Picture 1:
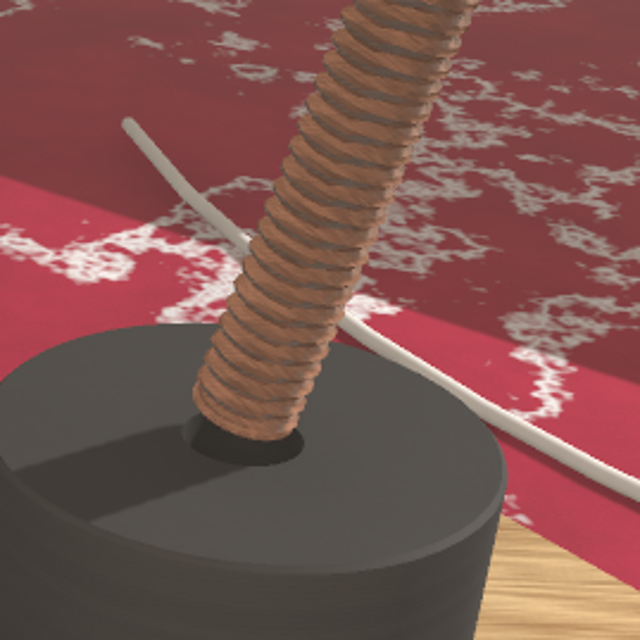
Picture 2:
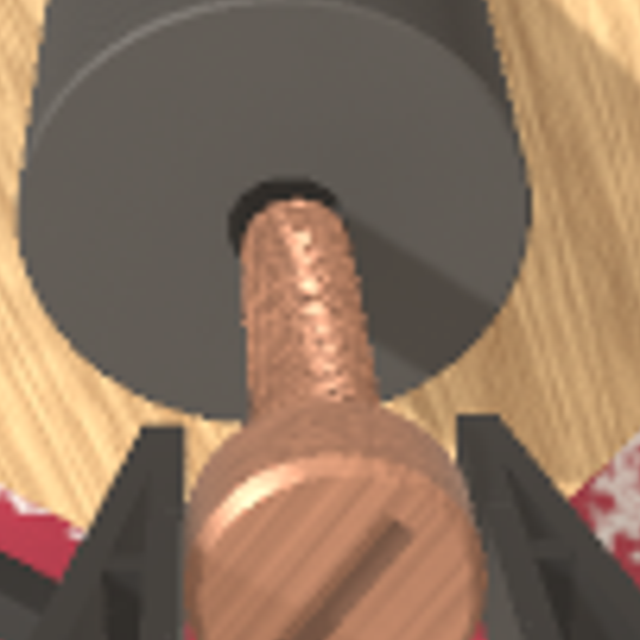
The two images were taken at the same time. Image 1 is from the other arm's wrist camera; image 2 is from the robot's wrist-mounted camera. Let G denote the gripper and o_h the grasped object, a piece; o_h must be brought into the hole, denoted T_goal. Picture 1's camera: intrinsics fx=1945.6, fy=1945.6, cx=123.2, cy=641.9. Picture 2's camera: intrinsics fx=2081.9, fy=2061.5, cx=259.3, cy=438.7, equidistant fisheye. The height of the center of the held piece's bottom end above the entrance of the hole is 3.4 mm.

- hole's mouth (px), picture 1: (243, 436)
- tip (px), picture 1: (241, 411)
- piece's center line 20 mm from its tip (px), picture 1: (310, 247)
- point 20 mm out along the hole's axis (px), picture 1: (265, 262)
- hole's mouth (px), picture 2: (287, 228)
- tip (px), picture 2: (295, 247)
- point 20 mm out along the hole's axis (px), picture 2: (293, 333)
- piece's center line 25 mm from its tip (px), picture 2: (305, 332)
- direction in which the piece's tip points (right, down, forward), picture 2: [-0.02, -0.42, 0.91]
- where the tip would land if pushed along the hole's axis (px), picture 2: (294, 231)
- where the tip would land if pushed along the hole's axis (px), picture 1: (238, 439)
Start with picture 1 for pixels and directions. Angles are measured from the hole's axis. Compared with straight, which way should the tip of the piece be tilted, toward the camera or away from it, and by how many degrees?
Toward the camera, 2°
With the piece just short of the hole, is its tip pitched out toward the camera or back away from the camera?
Back away from the camera
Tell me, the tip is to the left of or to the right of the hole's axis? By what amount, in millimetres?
left, 0.5 mm
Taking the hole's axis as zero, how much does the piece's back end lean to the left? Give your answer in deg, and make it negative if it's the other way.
-14
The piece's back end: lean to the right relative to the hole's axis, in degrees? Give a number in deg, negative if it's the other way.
+14
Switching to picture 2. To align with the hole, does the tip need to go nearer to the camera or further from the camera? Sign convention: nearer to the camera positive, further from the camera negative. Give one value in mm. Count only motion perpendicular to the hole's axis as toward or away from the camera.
+0.4
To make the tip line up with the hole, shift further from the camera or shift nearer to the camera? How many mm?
nearer, 0.4 mm
